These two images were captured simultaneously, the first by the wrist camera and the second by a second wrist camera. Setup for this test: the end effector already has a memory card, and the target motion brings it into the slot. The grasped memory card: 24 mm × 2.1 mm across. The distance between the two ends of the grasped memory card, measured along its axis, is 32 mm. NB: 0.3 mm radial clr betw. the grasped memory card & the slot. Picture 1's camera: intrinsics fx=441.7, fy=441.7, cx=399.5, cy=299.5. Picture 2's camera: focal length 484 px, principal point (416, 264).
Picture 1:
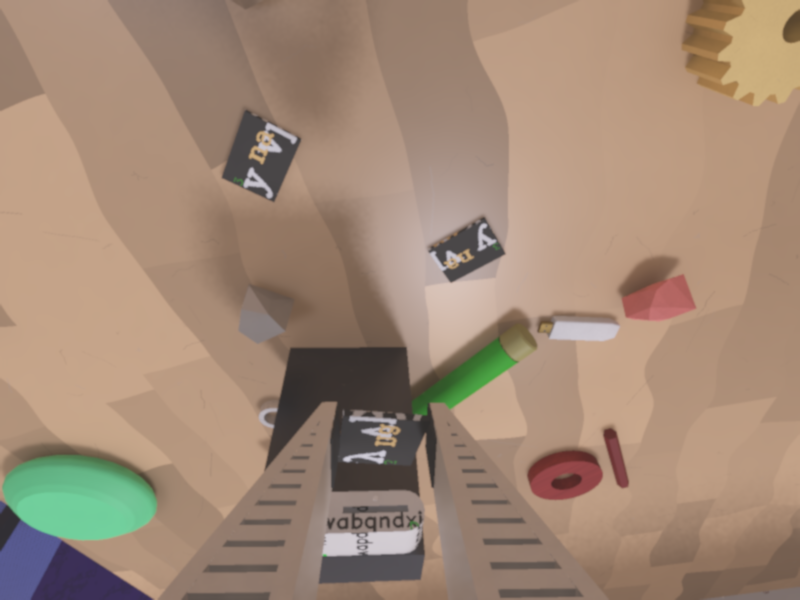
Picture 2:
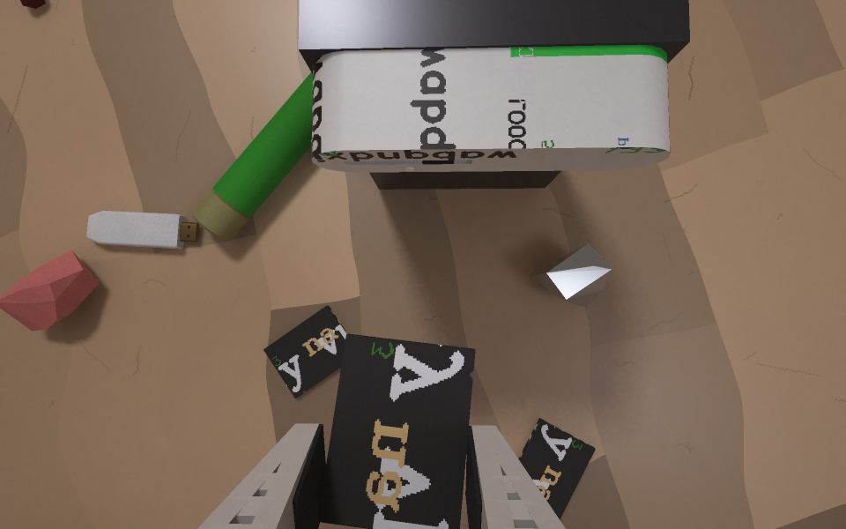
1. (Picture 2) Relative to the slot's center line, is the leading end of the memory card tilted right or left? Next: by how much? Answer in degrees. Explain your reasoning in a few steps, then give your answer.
Leading end at (410, 341)
30 mm back along its center line: (389, 517)
If it were straight, that would be at (410, 507)
The difference has a component of 20.0 px left
At about 5.66 px/mm, that's 20.0 / 5.66 = 3.5 mm
Its back end leans asin(3.5 / 30) = 7° that way, so its leading end points right
Answer: 7° right
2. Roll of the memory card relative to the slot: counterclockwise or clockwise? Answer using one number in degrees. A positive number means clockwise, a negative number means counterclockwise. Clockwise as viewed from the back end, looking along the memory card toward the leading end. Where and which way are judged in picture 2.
1
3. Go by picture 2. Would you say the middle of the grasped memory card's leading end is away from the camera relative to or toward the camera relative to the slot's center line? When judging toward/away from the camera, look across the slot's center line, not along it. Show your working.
Picture 2: leading end at (410, 341), slot at (408, 162)
Picture 1: leading end at (374, 460), slot at (375, 509)
Let g be the gap along the axis, d the offset away from picture 2's camera, and s the offset to the right in picture 2
s ≈ 0.6 mm
In picture 2 it looks 32.6 mm out along the axis: 0.96 g + 0.27 d = 32.6
In picture 1 it looks 14.3 mm out along the axis: 0.45 g + 0.89 d + 0.04 s = 14.3
Solving: g = 34.3 mm, d = -1.3 mm
Answer: toward
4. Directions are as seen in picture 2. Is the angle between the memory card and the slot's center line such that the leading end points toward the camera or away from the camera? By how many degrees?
11° away
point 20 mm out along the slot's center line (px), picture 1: (376, 480)
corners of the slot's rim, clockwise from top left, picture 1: (343, 506), (408, 504), (408, 511), (342, 513)
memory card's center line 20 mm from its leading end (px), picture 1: (381, 434)
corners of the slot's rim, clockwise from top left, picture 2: (344, 161), (472, 160), (471, 163), (346, 165)
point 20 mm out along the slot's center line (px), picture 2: (407, 265)
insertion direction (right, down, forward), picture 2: [0.00, -1.00, 0.06]
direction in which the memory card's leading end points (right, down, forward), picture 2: [0.12, -0.96, 0.25]
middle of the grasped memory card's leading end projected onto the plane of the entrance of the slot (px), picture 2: (411, 160)
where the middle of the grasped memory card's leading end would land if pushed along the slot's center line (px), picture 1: (373, 512)
